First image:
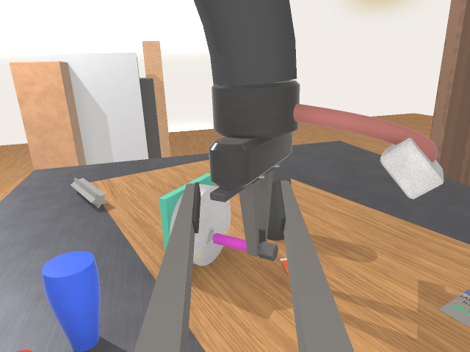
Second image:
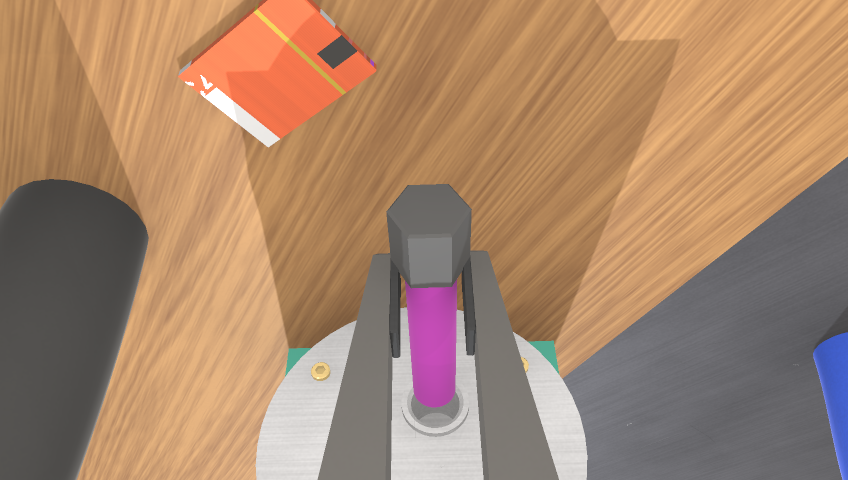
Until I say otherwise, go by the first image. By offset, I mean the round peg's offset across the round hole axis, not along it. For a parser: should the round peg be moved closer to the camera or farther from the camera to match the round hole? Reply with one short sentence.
It should be moved closer to the camera.
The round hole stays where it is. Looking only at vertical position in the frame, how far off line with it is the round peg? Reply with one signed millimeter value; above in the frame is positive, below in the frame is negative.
-1 mm
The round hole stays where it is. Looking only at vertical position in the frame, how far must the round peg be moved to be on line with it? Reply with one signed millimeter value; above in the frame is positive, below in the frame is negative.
+1 mm
